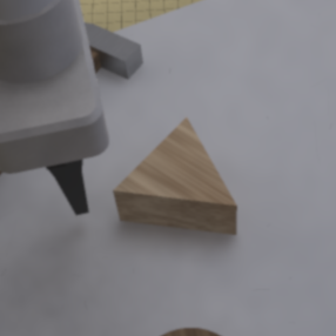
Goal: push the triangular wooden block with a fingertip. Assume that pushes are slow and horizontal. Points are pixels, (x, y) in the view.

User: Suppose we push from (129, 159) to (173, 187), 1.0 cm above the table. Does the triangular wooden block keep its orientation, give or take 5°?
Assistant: Yes.
